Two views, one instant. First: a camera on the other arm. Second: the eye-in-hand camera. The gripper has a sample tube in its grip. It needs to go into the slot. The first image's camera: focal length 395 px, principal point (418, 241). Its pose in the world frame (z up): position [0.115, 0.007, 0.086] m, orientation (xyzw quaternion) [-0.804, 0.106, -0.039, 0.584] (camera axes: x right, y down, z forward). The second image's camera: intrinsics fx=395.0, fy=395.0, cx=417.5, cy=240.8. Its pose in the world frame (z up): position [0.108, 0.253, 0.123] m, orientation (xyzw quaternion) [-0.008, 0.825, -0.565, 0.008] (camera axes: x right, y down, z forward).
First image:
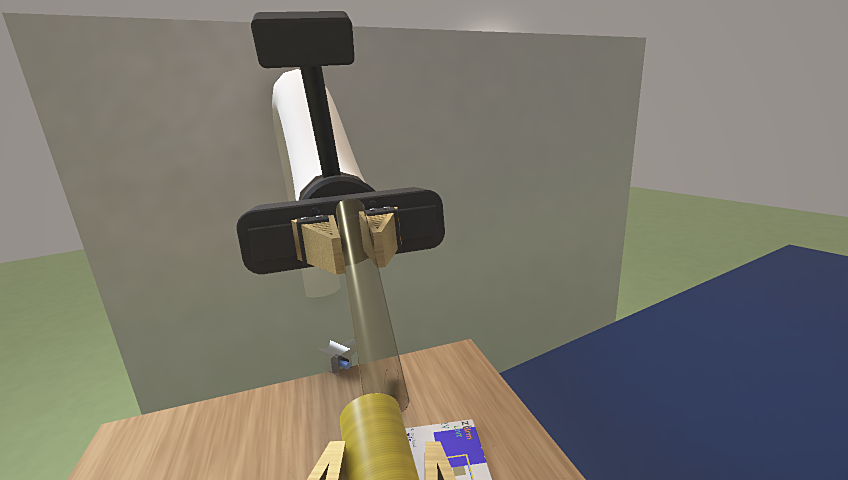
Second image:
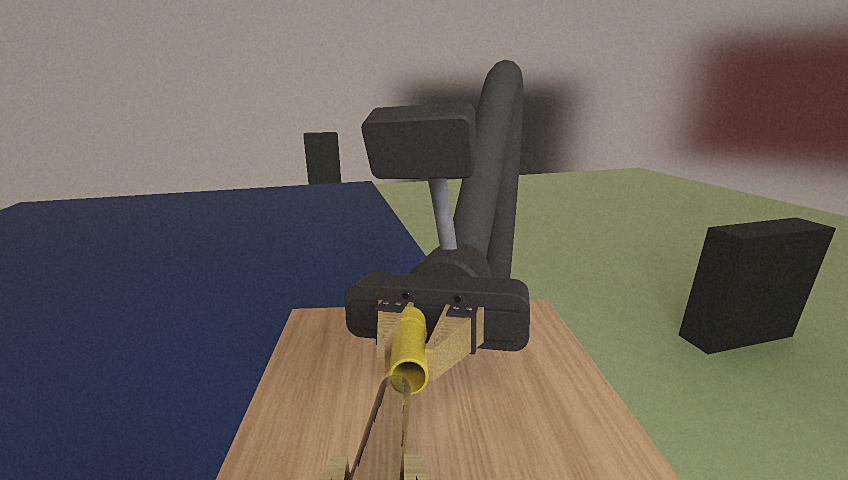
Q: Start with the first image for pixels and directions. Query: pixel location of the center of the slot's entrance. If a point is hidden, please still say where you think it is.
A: (369, 413)
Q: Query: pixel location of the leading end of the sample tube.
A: (388, 409)
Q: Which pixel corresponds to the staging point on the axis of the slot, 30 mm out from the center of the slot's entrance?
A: (356, 345)
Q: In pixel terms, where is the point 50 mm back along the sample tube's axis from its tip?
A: (365, 291)
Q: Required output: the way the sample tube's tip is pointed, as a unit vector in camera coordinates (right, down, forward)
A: [0.24, 0.67, -0.71]
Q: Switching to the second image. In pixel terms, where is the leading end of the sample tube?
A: (395, 390)
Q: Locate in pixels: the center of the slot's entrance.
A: (408, 377)
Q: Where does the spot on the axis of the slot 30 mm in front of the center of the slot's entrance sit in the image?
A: (408, 417)
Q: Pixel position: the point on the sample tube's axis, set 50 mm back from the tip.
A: (385, 438)
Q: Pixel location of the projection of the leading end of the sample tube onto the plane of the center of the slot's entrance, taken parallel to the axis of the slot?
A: (395, 386)
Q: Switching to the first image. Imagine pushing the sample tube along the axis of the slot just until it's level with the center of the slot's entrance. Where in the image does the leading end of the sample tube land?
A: (390, 418)
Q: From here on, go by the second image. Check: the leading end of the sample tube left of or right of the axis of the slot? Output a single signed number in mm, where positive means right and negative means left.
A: -6.0
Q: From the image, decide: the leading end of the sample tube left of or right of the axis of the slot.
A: Left
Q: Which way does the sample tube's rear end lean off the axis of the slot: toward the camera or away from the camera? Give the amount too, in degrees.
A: Toward, 14 deg
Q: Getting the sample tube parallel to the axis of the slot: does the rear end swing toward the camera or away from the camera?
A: Away
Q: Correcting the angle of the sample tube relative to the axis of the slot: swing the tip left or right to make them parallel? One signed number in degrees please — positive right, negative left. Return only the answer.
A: -2
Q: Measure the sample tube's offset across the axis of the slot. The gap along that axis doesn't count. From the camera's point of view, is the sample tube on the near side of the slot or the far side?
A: The far side.
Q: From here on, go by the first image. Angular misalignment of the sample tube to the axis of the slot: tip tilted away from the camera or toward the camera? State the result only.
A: Away
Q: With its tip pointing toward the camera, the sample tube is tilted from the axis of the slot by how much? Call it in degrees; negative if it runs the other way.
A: -14
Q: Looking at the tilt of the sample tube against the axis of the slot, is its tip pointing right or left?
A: Left
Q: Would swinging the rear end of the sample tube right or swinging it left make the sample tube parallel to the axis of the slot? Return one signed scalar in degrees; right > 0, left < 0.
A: -3
